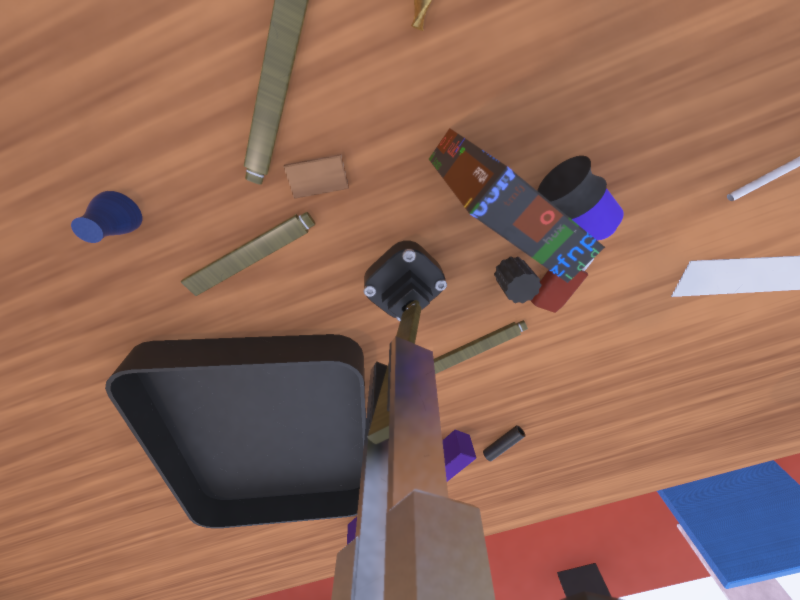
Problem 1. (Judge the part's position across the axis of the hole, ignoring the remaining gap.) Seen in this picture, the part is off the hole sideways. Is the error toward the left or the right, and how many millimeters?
Toward the right, 2.2 mm

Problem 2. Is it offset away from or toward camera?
Toward

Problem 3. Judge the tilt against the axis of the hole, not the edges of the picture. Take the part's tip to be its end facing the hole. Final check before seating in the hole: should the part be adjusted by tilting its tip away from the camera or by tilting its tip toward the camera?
It should be adjusted by tilting its tip 5.8° toward the camera.

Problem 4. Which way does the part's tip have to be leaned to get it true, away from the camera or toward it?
Toward

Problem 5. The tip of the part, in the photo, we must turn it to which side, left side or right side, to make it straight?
left

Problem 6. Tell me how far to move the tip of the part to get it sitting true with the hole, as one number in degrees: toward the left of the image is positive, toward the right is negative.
13.6°

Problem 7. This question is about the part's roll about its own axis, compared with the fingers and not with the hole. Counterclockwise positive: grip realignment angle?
+17.9°

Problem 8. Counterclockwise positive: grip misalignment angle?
-17.9°
